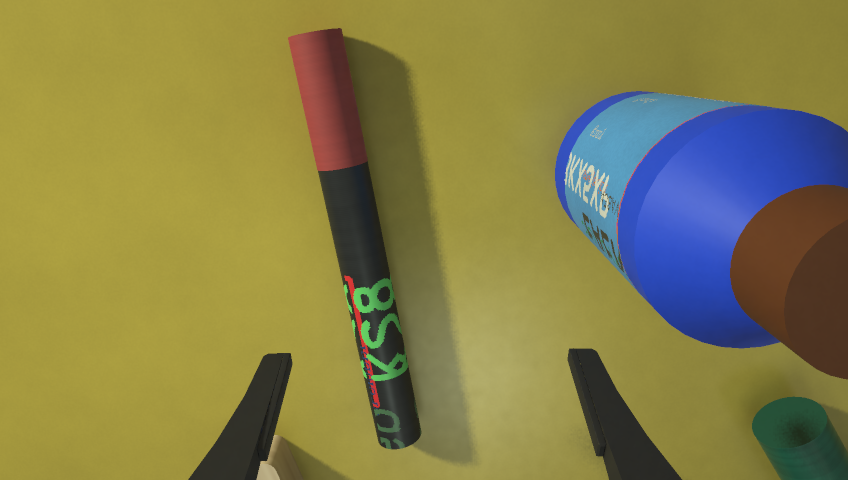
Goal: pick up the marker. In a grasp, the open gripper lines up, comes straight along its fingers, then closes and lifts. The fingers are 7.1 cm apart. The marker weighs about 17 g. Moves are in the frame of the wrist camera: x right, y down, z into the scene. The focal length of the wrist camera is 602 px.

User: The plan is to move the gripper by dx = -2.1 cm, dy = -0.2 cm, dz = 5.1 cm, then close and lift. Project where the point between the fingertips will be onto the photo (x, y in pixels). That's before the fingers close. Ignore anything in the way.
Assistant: (365, 320)

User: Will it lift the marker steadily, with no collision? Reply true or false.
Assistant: true

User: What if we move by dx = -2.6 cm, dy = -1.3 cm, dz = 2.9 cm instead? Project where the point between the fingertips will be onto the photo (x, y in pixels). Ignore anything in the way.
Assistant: (344, 296)

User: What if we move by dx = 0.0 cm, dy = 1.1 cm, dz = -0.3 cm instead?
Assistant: (429, 402)
